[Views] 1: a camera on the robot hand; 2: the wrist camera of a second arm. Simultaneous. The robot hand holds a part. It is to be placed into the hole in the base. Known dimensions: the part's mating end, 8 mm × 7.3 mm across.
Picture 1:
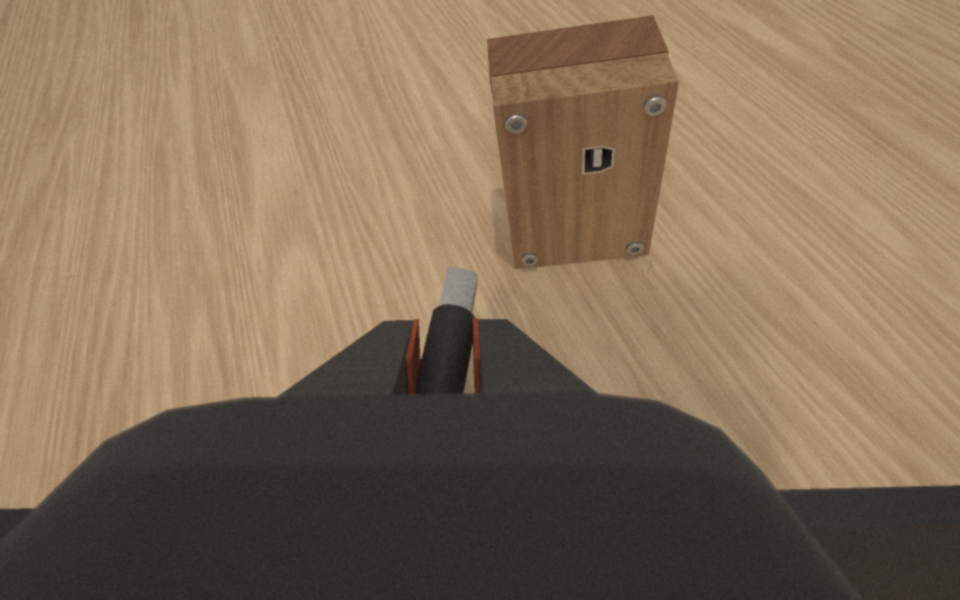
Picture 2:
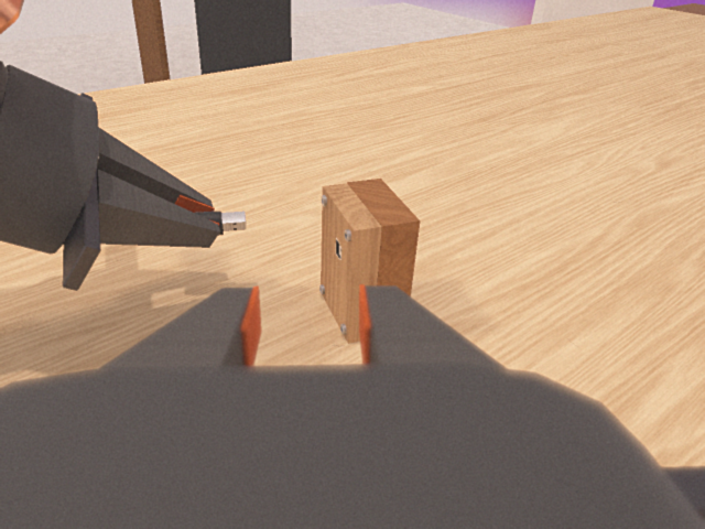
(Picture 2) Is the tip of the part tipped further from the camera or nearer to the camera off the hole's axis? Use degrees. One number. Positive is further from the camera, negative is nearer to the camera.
-9.8

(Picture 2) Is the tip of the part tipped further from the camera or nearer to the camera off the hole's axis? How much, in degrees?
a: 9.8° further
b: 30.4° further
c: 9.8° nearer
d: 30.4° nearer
c

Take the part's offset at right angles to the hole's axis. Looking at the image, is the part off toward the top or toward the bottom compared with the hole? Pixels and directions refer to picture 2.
It's off toward the top of the image.

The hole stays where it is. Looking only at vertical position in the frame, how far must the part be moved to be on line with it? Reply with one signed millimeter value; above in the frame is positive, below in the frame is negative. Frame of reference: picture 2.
-20.9 mm

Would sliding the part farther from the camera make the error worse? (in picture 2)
Yes

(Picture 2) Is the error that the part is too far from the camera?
Yes

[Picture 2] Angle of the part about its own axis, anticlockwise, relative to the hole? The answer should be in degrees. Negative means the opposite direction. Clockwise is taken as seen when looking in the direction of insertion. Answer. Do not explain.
-8.8

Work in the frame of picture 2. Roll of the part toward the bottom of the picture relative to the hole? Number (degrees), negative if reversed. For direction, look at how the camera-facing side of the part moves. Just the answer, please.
8.8

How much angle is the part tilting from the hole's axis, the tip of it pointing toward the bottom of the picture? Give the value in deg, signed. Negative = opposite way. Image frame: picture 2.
3.9

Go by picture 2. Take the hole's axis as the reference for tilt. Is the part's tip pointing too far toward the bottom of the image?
Yes
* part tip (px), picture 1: (463,277)
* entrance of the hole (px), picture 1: (598,159)
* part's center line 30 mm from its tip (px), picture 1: (440,388)
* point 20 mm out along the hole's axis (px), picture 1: (609,209)
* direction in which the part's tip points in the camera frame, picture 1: [0.14, -0.83, 0.54]
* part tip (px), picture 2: (245,221)
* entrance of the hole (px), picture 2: (338,249)
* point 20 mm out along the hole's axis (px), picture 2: (299,255)
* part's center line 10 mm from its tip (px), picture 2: (226,222)
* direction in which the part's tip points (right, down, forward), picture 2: [0.99, -0.08, 0.15]
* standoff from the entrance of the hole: 38.2 mm
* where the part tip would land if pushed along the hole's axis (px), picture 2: (315,212)
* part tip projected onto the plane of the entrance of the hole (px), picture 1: (462,174)

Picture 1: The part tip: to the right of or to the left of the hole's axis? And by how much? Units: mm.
left, 39.0 mm

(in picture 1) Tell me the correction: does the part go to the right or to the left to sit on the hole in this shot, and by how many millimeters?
To the right, 39.0 millimeters
